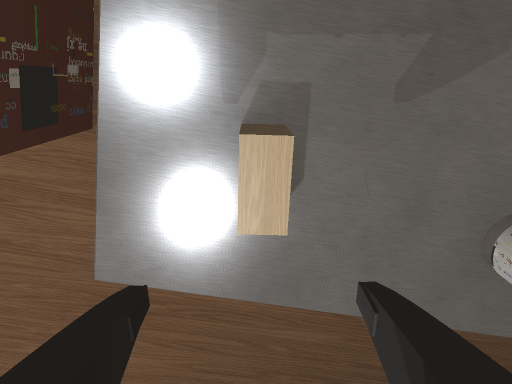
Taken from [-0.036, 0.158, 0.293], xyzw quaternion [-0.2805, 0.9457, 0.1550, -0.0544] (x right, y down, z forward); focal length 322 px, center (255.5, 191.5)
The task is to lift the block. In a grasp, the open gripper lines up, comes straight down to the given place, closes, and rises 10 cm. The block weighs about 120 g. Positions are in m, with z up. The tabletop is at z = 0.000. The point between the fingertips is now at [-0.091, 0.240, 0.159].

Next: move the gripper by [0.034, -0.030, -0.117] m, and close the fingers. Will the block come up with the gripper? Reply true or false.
true

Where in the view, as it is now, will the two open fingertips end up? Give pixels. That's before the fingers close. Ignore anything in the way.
[171, 155] and [301, 154]
